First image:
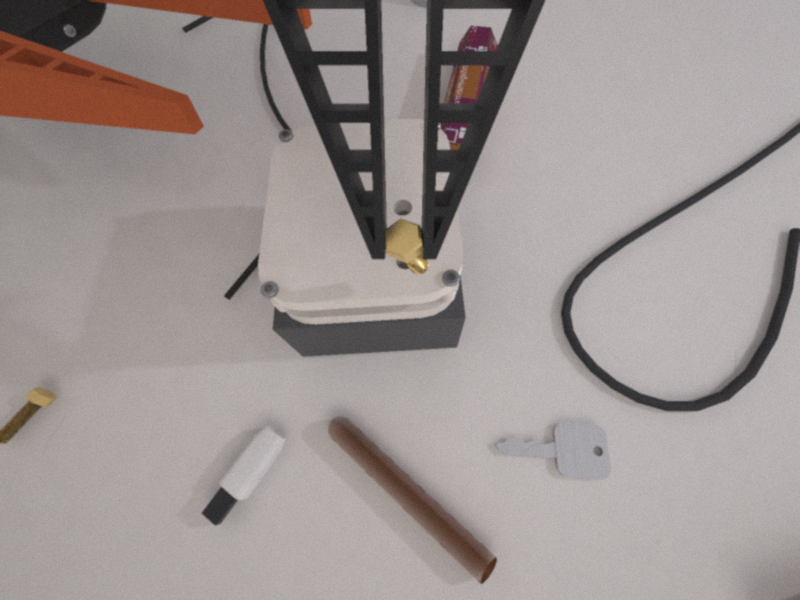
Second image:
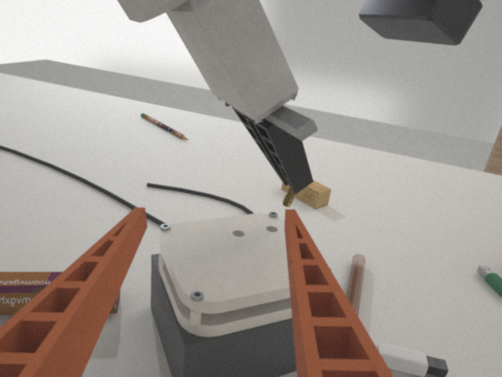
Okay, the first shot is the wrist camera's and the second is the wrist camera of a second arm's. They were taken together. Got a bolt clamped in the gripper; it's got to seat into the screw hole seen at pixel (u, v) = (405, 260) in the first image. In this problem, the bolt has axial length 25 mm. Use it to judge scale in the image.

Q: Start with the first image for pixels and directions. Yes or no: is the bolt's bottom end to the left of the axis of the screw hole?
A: no
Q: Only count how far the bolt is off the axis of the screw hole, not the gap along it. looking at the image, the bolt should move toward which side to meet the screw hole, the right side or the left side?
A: the left side
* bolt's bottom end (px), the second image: (285, 204)
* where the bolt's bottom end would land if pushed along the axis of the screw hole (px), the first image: (419, 284)
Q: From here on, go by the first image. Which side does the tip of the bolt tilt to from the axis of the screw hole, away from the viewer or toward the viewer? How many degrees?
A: away, 11.5°
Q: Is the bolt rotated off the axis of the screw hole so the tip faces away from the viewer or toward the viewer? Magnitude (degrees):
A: away, 11.5°
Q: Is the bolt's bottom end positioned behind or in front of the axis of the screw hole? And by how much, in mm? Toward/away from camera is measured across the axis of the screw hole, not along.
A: in front, 10.0 mm
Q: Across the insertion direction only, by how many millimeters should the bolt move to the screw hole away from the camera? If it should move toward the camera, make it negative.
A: +10.0 mm
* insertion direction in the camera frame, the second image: [-0.12, 0.90, 0.42]
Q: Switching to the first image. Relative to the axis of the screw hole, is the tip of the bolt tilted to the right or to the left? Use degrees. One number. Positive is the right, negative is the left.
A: +9.7
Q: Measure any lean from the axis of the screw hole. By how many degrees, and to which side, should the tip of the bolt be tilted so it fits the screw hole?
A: 9.7° to the left
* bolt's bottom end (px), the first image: (419, 265)
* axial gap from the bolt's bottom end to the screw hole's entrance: 13.8 mm
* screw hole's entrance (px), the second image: (271, 229)
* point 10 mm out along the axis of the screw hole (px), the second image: (274, 214)
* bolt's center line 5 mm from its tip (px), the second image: (289, 198)
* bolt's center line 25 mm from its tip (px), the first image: (402, 237)
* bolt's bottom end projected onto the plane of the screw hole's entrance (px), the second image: (282, 223)
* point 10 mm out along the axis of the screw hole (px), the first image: (404, 245)
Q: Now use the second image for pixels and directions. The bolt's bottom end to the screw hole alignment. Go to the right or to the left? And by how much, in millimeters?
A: left, 6.1 mm
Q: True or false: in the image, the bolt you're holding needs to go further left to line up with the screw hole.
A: True
